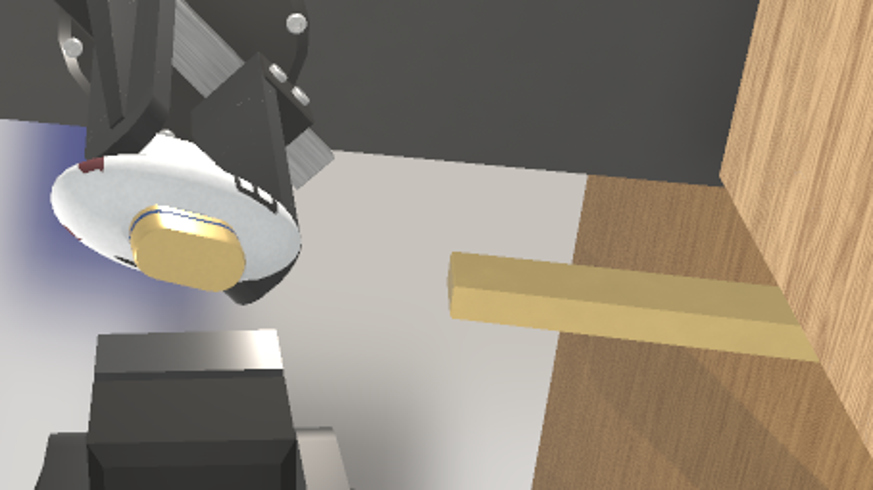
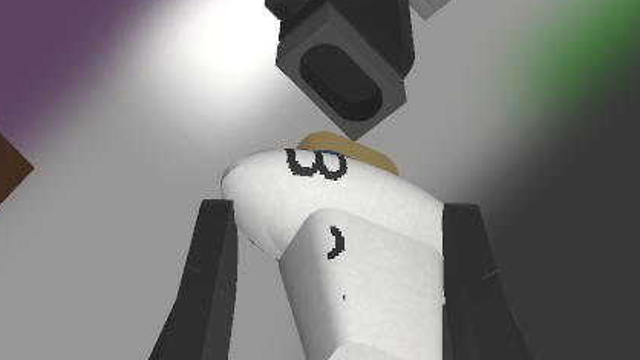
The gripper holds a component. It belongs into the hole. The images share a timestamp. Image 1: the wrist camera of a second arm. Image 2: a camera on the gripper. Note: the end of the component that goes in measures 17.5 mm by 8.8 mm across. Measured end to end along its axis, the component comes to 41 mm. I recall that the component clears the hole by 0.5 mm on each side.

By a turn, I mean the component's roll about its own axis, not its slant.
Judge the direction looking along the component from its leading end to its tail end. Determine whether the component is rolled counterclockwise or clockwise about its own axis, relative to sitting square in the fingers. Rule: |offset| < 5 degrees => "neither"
counterclockwise

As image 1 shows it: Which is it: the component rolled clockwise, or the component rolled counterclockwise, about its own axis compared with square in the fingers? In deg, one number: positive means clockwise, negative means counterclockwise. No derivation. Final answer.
-29

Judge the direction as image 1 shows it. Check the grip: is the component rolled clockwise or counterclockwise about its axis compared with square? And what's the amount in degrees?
counterclockwise, 29 degrees
